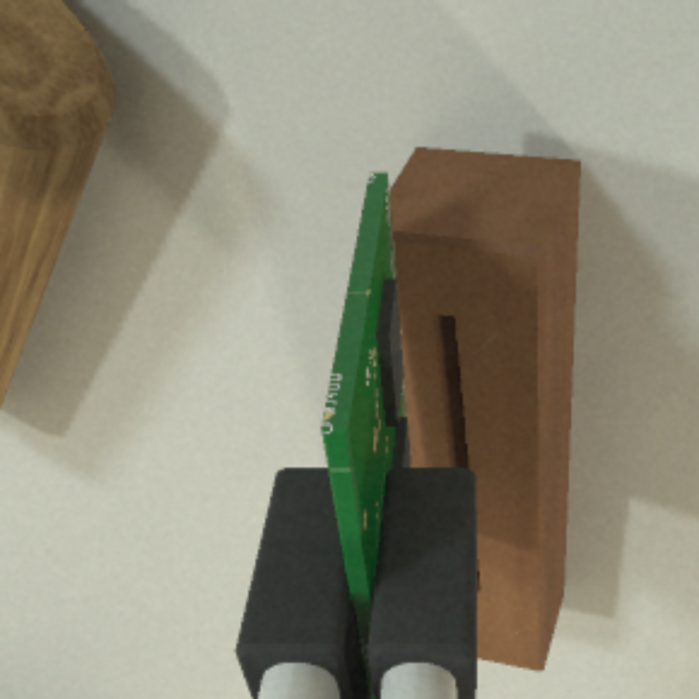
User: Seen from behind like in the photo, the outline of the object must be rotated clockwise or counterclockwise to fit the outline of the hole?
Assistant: counterclockwise
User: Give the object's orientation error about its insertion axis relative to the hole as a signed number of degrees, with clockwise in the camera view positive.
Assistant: 3°
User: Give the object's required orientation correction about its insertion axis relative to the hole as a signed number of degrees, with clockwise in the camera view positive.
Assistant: -3°
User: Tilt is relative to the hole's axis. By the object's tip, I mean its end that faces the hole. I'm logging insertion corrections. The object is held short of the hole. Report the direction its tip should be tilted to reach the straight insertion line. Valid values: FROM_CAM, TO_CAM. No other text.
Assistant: TO_CAM
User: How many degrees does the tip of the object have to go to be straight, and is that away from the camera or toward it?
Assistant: 10°, toward the camera
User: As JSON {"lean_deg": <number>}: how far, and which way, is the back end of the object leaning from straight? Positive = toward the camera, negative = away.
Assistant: {"lean_deg": 10}
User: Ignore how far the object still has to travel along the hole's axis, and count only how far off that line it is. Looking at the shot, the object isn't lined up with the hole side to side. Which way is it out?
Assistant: Left
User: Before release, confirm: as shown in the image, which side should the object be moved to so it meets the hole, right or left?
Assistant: Right
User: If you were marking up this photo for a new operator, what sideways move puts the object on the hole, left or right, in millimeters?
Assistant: Right, 10 mm
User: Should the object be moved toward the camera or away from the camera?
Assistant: away from the camera
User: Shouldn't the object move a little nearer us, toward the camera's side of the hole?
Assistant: No
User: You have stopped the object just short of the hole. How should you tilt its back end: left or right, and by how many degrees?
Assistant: Left, 13°
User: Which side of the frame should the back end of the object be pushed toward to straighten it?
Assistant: Left
